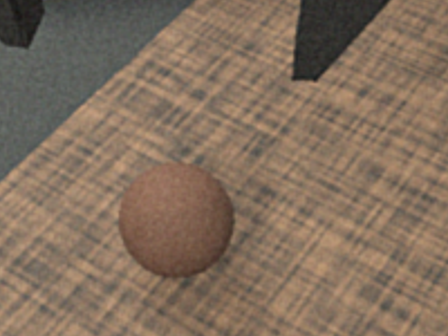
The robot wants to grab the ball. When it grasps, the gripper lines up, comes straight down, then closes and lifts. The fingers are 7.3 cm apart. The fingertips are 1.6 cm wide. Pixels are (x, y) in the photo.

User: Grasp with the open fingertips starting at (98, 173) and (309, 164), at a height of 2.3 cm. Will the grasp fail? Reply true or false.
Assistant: true
